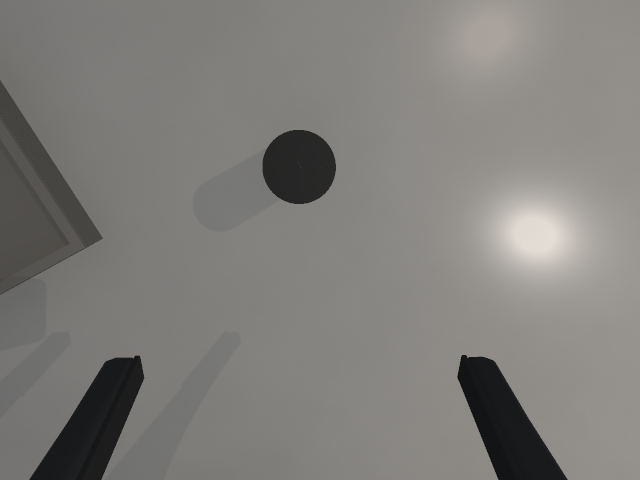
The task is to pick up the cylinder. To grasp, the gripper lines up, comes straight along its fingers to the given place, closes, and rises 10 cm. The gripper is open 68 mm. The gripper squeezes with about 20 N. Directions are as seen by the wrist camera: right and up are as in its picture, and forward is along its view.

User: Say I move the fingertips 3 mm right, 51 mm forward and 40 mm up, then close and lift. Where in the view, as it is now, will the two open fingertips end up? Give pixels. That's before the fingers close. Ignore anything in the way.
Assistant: (211, 200) and (422, 202)

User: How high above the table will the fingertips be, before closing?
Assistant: 89 mm

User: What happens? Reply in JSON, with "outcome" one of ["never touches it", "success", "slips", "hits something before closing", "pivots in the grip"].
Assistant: {"outcome": "never touches it"}

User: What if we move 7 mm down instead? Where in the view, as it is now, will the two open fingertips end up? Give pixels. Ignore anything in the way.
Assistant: (142, 400) and (458, 398)
